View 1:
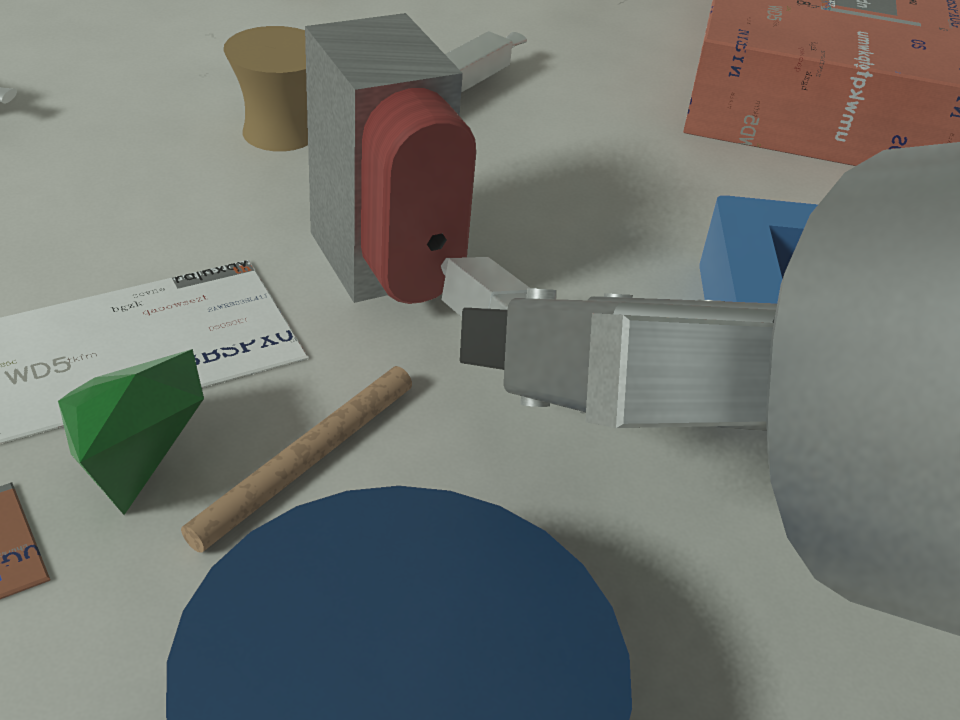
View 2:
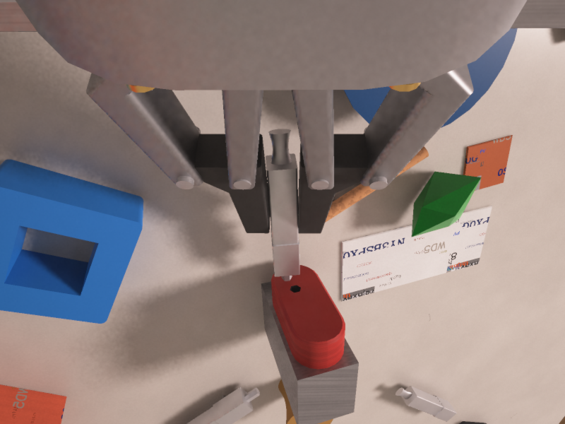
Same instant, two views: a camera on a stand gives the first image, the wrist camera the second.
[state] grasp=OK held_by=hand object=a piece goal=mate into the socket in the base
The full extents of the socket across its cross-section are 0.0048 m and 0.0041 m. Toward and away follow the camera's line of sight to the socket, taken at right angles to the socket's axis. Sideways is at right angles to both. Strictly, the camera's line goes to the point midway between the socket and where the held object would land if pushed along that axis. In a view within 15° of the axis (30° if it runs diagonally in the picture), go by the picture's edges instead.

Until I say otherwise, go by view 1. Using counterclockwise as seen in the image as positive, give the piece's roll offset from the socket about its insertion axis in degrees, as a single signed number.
-12
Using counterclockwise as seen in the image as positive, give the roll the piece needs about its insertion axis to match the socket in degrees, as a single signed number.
12
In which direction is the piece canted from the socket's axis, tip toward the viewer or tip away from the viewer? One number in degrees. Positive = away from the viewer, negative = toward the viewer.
8
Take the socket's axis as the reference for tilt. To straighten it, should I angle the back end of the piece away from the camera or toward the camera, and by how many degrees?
Away from the camera, 8 degrees
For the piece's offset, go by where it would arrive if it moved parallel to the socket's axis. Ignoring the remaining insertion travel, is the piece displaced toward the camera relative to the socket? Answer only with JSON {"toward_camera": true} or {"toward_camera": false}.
{"toward_camera": false}
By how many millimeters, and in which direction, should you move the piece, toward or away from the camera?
5.3 mm toward the camera
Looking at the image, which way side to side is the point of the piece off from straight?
Left
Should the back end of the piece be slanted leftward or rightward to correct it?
It should be slanted leftward.
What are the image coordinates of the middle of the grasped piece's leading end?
[448, 265]
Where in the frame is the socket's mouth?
[436, 242]
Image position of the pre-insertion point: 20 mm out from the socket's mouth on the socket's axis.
[477, 297]
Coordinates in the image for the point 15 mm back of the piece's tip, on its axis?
[483, 293]
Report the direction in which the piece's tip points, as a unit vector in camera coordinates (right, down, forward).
[-0.49, -0.45, 0.75]
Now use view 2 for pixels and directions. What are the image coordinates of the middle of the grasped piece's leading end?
[286, 277]
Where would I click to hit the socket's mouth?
[295, 288]
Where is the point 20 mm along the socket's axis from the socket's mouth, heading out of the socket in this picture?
[294, 248]
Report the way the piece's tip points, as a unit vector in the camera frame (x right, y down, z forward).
[0.04, 0.74, 0.67]
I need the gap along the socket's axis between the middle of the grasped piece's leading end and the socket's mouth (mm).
2.4
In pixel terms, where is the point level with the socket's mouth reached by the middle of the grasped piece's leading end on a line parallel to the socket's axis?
[286, 282]
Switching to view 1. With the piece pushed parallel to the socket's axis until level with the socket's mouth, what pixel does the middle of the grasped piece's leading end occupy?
[444, 259]
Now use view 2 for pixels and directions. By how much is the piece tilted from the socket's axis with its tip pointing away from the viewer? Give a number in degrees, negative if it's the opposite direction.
12
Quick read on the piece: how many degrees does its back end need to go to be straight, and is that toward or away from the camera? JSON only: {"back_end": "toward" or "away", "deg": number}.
{"back_end": "away", "deg": 12}
